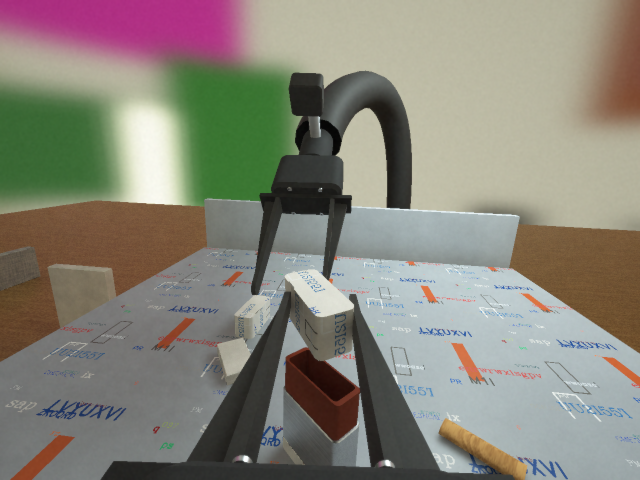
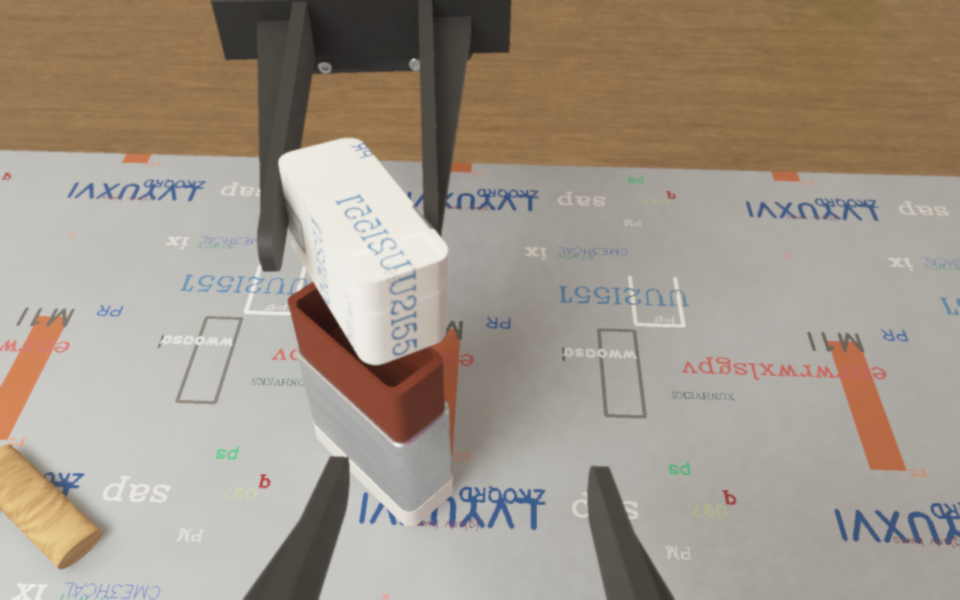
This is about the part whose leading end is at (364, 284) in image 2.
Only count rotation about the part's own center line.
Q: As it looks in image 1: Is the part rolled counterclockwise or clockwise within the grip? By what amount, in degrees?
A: 26° counterclockwise

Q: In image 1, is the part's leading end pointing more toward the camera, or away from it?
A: away
